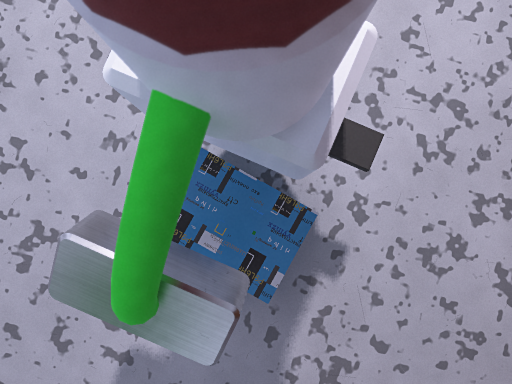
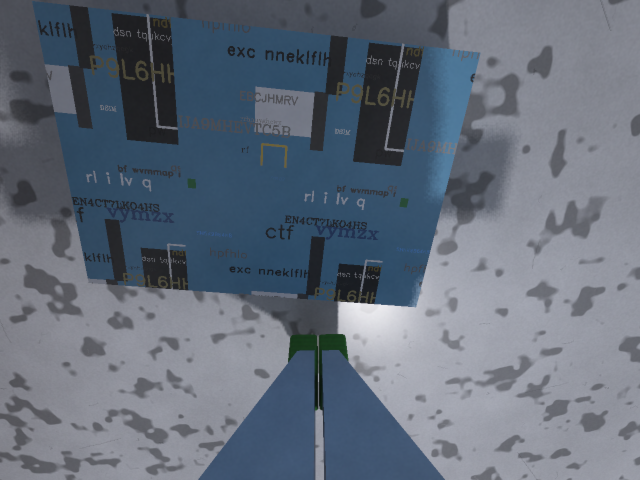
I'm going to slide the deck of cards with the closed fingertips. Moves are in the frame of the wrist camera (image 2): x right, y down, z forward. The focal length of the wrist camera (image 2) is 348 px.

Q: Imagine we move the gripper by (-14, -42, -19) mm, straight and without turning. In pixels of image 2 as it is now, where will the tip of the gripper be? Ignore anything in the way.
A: (266, 220)

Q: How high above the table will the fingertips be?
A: 10 mm

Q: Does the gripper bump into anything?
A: Yes

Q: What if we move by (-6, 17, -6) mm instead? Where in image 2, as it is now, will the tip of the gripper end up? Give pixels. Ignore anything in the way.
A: (299, 412)

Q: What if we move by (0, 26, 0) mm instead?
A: (318, 432)
